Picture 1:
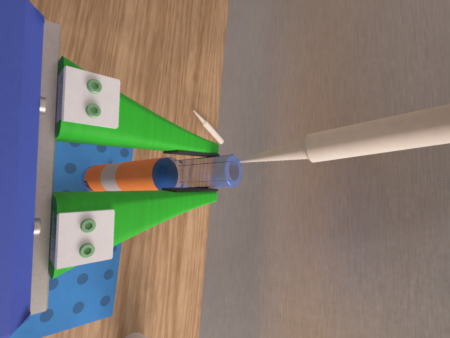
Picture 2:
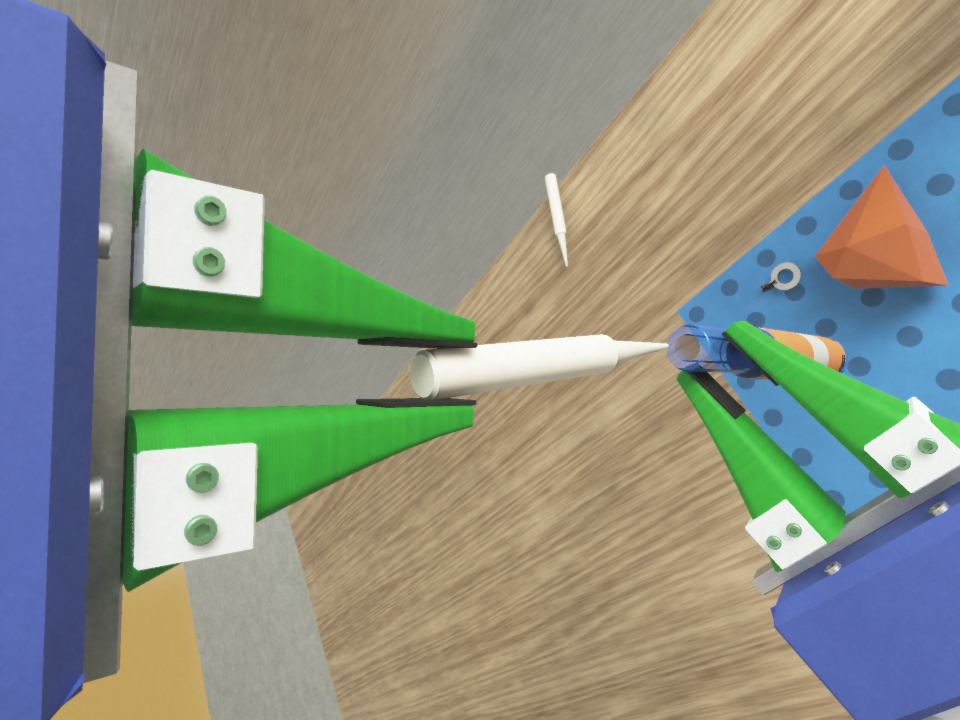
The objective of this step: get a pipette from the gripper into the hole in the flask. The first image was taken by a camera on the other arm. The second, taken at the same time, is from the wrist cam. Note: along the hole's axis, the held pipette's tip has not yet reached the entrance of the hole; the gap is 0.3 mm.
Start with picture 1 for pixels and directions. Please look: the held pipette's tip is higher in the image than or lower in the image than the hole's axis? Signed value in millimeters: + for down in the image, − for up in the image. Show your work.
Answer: Tip at (240, 160), hole at (234, 170)
Gap along the axis ≈ 0.3 mm
Pushed straight in, it lands at (239, 160)
Its miss has a component of 9.3 px up in the image
Scale that way ≈ 1.96 px/mm
Offset = 9.3 / 1.96 = 4.7 mm
Final answer: -4.7
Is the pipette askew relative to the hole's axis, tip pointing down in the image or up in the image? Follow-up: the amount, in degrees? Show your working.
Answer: Tip at (240, 160)
50 mm back along its center line: (342, 142)
If it were straight, that would be at (345, 151)
The difference has a component of 9.1 px up in the image
At about 2.47 px/mm, that's 9.1 / 2.47 = 3.7 mm
Its back end leans asin(3.7 / 50) = 4° that way, so its tip points down in the image
Final answer: 4 degrees down
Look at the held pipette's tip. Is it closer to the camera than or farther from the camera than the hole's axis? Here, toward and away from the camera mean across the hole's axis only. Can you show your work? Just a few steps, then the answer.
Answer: Picture 1: tip at (240, 160), hole at (234, 170)
Picture 2: tip at (666, 346), hole at (687, 347)
Let g be the gap along the axis, d the offset away from picture 1's camera, and s the offset downward in picture 1
s ≈ -4.7 mm
In picture 1 it looks 3.5 mm out along the axis: 0.86 g + 0.52 d + 0.01 s = 3.5
In picture 2 it looks -0.1 mm across the axis (down is positive): -0.6 d - 0.8 s = -0.1
Solving: g = 0.2 mm, d = 6.4 mm
Final answer: farther
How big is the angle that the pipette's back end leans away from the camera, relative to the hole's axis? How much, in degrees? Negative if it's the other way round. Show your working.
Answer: If it were straight, the pipette would be seen about 60° from end-on
It's seen about 56° from end-on
Its back end leans 60 - 56 = 4° closer to the camera, so its tip points farther from the camera
Final answer: -4
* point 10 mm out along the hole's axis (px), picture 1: (252, 169)
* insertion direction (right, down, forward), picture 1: [-0.83, 0.06, 0.55]
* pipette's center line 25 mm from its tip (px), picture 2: (625, 351)
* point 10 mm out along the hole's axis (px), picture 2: (671, 346)
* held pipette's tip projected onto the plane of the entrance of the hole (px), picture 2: (666, 346)
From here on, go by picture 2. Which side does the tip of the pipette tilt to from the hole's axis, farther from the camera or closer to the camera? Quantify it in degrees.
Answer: 1 degree farther
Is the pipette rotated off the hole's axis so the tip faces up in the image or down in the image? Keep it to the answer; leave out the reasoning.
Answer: up
